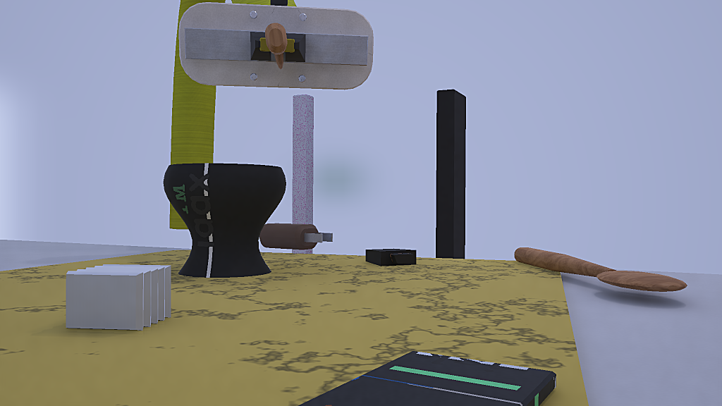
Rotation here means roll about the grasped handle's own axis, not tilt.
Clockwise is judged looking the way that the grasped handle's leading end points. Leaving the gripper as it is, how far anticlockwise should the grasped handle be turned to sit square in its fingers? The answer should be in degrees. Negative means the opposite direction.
+8

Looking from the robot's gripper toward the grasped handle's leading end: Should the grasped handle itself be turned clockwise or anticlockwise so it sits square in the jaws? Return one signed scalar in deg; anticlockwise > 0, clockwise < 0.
+8

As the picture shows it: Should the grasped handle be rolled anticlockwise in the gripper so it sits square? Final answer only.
No

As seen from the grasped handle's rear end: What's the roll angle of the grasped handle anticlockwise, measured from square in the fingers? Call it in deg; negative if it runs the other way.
-8
